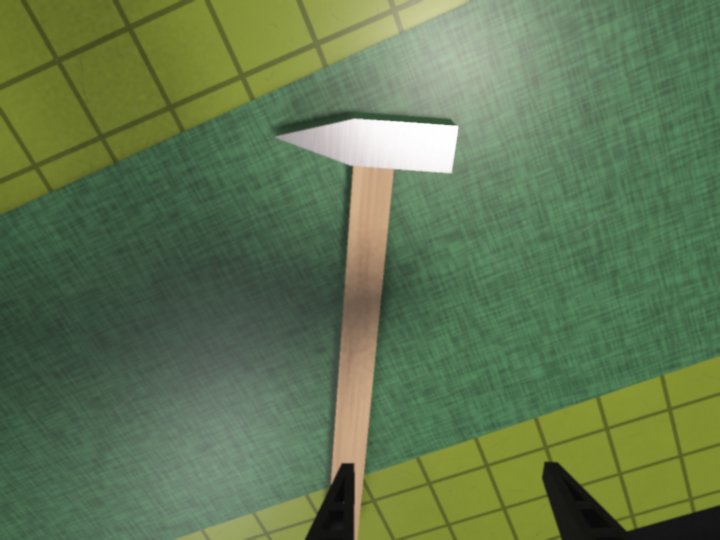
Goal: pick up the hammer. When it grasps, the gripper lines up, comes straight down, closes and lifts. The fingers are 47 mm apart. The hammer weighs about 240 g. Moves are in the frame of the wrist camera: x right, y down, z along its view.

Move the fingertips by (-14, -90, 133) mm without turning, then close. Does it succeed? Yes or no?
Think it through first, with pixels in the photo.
Open fingertips: (328, 185) and (427, 185)
Their height above the table: 6 mm
Way in: clear.
The fingers overlap it by 9 mm from their tips.
Width at the pads: 18 mm
Once gripped, the pads press on it head-on.
Weight: about 240 g
Center of mass: (376, 186), 2 mm horizontally from the middle of where it's gripped
The pads can hold that.
Answer: Yes

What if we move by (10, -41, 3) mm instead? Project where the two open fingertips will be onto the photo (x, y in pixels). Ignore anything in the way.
(392, 308) and (577, 307)

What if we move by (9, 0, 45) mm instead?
(384, 424) and (528, 423)
